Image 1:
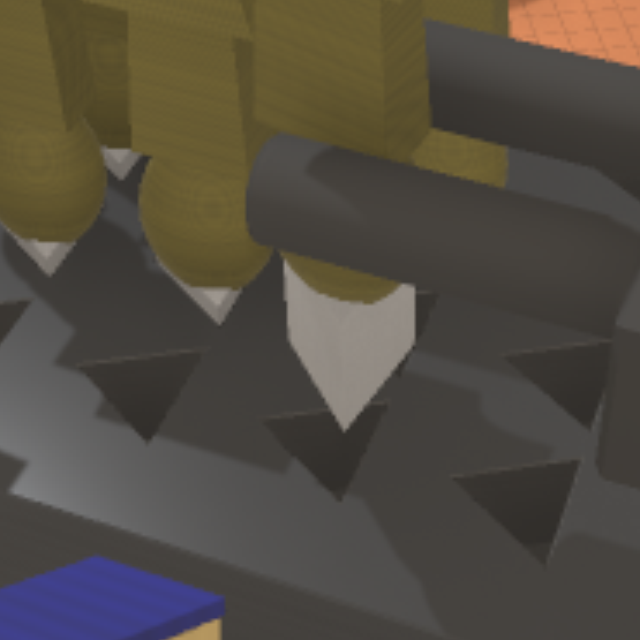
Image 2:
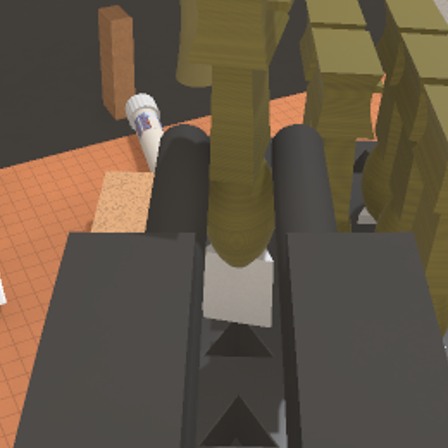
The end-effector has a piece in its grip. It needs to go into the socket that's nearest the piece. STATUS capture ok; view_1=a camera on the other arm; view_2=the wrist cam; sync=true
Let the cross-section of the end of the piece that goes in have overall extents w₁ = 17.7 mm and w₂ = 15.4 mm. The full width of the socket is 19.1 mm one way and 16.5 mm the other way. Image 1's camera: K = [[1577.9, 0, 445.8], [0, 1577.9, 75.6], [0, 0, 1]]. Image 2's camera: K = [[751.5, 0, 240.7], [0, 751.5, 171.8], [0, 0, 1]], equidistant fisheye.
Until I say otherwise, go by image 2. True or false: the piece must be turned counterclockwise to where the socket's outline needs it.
True
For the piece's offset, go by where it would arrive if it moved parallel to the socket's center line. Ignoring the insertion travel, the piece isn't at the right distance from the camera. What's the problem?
It's too close to the camera.
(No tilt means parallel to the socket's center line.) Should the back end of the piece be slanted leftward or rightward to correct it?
It should be slanted rightward.
